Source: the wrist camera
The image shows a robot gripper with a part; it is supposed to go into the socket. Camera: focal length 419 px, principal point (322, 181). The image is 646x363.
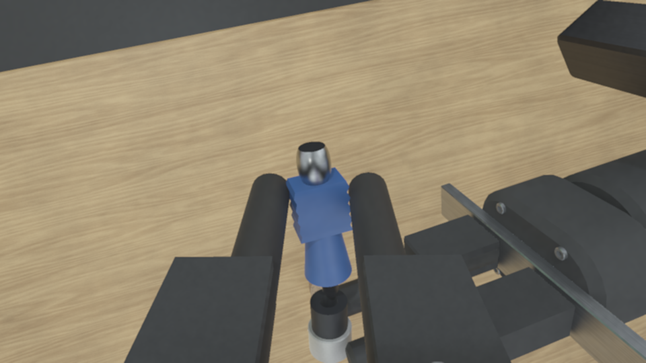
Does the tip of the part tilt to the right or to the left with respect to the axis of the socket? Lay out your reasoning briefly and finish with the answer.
Tip at (331, 294)
50 mm back along its center line: (315, 175)
If it were straight, that would be at (326, 175)
The difference has a component of 11.3 px to the left
At about 3.15 px/mm, that's 11.3 / 3.15 = 3.6 mm
Its rear end leans asin(3.6 / 50) = 4° that way, so its tip points to the right
Answer: Right
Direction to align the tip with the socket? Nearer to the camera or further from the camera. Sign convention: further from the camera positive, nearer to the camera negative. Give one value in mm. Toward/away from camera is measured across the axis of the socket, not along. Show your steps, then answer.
Tip at (331, 294), socket at (328, 300)
Gap along the axis ≈ 1.2 mm
Pushed straight in, it lands at (331, 296)
Its miss has a component of 4.0 px further from the camera
Scale that way ≈ 1.93 px/mm
Offset = 4.0 / 1.93 = 2.1 mm
Answer: -2.1
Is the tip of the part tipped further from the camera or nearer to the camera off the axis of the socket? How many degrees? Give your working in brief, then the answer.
If it were straight, the part would be seen about 47° from end-on
It's seen about 47° from end-on
Its rear end leans 47 - 47 = 0°
Answer: 0°
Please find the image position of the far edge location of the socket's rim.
(328, 294)
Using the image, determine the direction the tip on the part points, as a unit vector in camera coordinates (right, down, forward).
[0.11, 0.88, 0.46]
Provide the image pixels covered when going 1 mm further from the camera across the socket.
2.0
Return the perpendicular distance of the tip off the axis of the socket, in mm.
2.3 mm
